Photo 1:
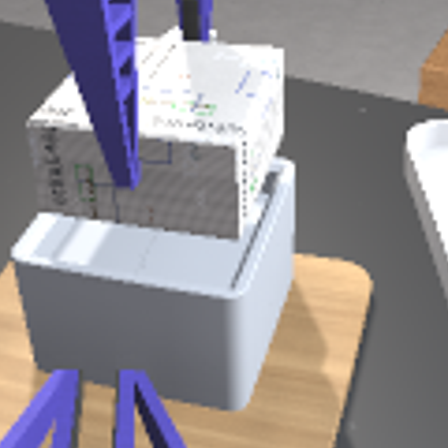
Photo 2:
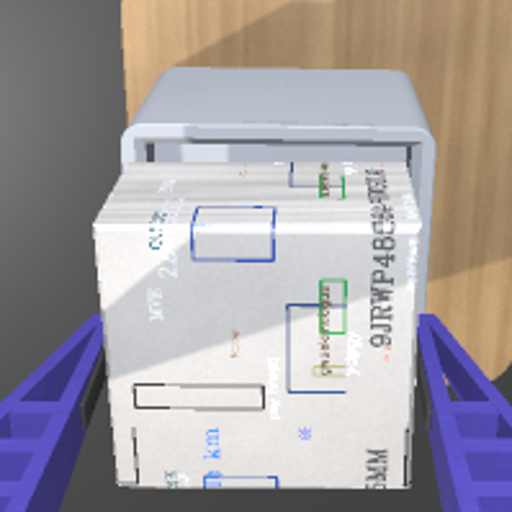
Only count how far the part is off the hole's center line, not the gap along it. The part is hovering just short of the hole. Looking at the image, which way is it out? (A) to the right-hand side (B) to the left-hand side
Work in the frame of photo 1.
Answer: A
